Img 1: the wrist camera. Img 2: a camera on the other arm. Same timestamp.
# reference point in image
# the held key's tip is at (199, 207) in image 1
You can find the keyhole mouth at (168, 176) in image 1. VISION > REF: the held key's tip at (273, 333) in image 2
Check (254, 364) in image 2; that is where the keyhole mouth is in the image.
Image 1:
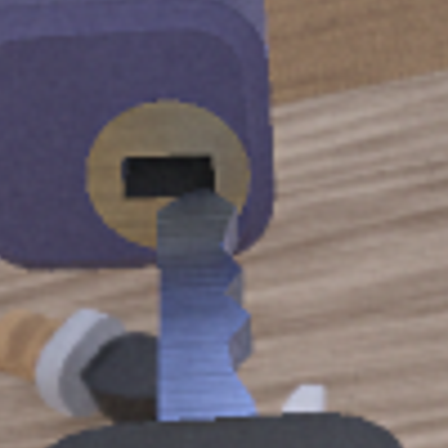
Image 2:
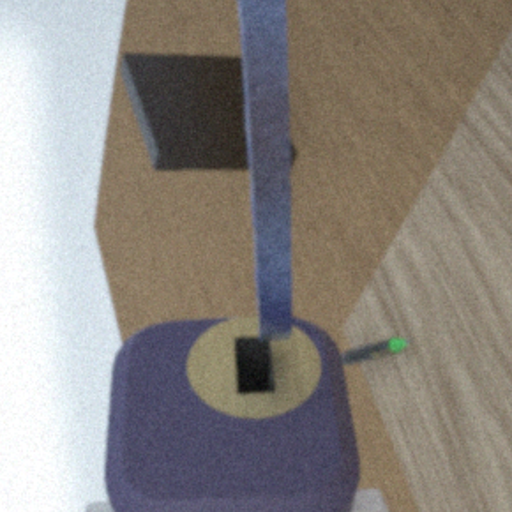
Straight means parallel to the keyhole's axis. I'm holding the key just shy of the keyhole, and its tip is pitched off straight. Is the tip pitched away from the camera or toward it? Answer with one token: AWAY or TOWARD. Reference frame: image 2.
TOWARD
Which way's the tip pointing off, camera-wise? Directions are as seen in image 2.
Toward the camera.
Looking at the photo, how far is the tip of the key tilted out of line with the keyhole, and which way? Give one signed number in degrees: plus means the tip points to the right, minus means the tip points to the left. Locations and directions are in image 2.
2°
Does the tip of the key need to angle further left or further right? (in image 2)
Further left
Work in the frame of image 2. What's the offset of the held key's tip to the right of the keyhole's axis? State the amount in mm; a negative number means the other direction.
2
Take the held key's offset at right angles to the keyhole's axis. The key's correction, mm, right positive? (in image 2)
-2 mm
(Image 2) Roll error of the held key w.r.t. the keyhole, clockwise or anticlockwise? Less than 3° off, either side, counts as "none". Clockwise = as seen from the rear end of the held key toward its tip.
none
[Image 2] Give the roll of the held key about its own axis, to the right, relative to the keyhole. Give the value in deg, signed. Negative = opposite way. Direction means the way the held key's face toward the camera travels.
0
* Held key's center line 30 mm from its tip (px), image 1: (212, 419)
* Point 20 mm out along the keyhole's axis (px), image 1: (159, 310)
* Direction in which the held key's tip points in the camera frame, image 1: [0.03, -0.46, 0.89]
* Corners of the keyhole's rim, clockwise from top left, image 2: (233, 337), (269, 335), (275, 393), (236, 395)
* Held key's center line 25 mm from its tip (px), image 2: (264, 76)
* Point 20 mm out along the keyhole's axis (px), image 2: (251, 179)
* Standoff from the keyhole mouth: 2 mm
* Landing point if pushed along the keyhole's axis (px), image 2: (273, 344)
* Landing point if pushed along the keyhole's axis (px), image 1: (200, 198)
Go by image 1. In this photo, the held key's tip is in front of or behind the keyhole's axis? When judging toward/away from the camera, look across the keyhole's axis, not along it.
Behind
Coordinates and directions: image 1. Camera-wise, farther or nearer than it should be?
Farther
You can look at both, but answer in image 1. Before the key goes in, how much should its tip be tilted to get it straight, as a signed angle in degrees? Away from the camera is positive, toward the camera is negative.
-2°
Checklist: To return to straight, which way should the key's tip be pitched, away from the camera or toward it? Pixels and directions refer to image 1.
The tip should be pitched 2° toward the camera.
